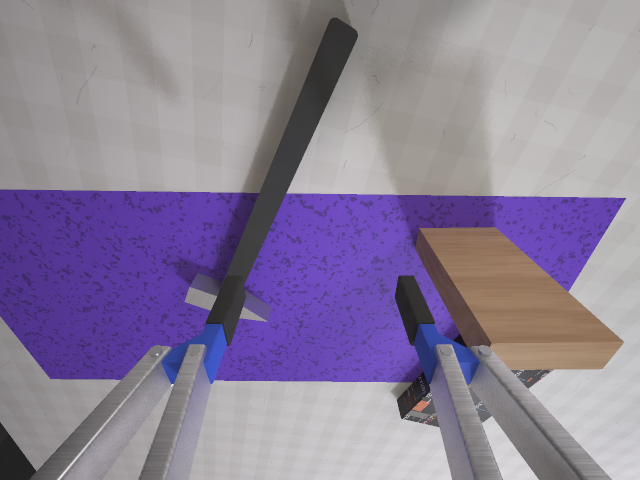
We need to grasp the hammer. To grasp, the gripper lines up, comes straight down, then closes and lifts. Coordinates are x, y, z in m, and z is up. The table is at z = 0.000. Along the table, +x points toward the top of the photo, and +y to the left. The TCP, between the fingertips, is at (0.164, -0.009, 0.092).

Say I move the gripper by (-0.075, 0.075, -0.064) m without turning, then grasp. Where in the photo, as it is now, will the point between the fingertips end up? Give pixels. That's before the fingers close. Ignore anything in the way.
(236, 304)

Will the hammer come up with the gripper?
No
